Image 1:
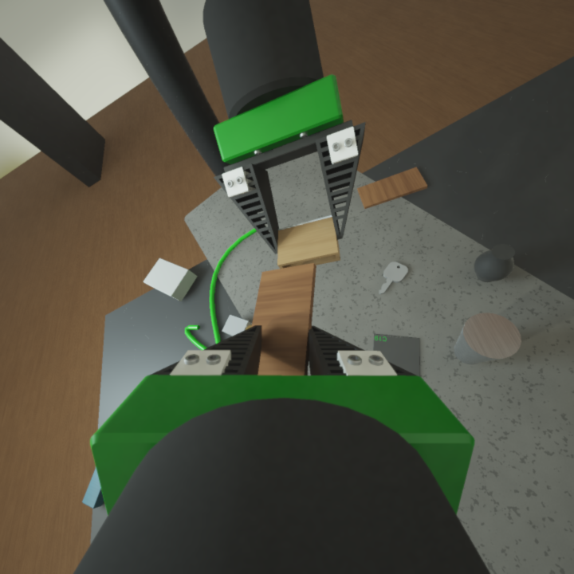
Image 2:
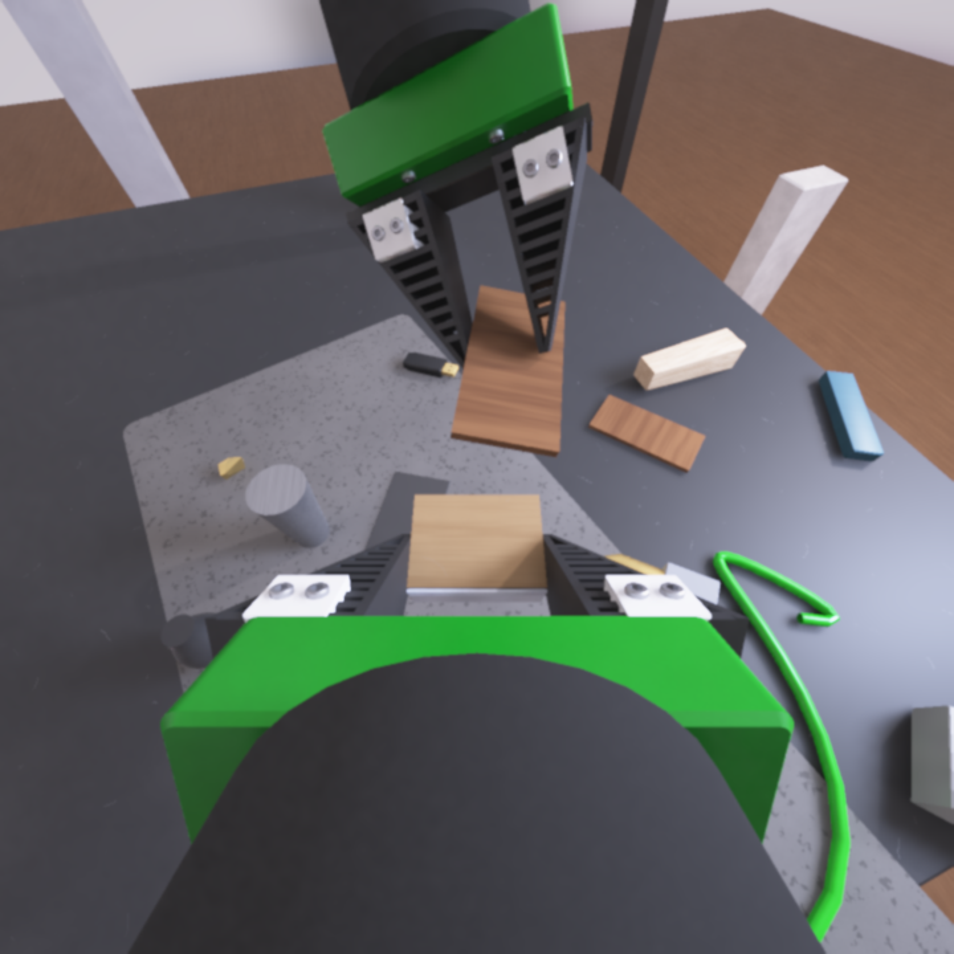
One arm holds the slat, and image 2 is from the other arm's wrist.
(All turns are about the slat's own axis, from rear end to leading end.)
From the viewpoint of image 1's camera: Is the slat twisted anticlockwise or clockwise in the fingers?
anticlockwise
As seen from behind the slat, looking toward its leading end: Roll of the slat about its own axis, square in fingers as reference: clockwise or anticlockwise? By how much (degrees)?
28.6 degrees anticlockwise
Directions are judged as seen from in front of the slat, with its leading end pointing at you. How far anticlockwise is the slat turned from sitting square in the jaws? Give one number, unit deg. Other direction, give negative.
-28.6
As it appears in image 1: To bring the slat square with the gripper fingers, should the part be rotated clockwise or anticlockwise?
clockwise
